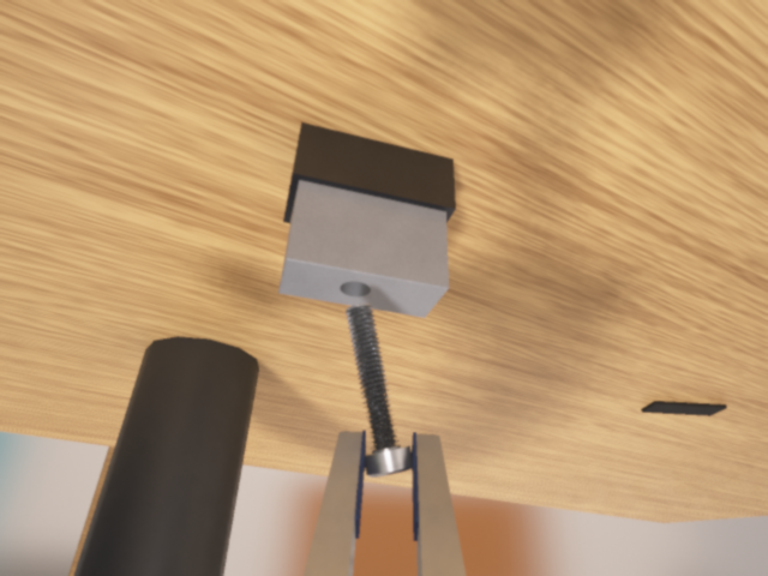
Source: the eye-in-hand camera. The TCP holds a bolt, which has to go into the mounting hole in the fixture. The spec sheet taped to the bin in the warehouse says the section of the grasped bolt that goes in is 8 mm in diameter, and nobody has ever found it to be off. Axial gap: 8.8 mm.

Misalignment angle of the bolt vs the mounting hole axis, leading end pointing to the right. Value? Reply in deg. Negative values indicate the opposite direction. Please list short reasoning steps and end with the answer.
Leading end at (358, 307)
30 mm back along its center line: (379, 416)
If it were straight, that would be at (351, 414)
The difference has a component of 29.9 px to the right
At about 3.91 px/mm, that's 29.9 / 3.91 = 7.6 mm
Its tail end leans asin(7.6 / 30) = 15° that way, so its leading end points to the left
So: -15

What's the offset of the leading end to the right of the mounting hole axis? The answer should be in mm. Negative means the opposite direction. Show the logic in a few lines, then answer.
Leading end at (358, 307), mounting hole at (355, 289)
Gap along the axis ≈ 8.8 mm
Pushed straight in, it lands at (360, 280)
Its miss has a component of 4.4 px to the right
Scale that way ≈ 3.41 px/mm
Offset = 4.4 / 3.41 = 1.3 mm
So: +1.3

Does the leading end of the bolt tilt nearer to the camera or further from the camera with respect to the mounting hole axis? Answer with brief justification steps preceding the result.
If it were straight, the bolt would be seen about 62° from end-on
It's seen about 77° from end-on
Its tail end leans 77 - 62 = 15° further from the camera, so its leading end points nearer to the camera
So: Nearer

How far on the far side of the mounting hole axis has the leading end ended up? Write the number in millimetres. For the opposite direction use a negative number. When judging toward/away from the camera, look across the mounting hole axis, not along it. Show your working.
Leading end at (358, 307), mounting hole at (355, 289)
Gap along the axis ≈ 8.8 mm
Pushed straight in, it lands at (360, 280)
Its miss has a component of 9.4 px nearer to the camera
Scale that way ≈ 1.72 px/mm
Offset = 9.4 / 1.72 = 5.5 mm
So: -5.5
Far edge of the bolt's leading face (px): (357, 310)
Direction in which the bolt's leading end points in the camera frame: [-0.20, -0.94, 0.29]
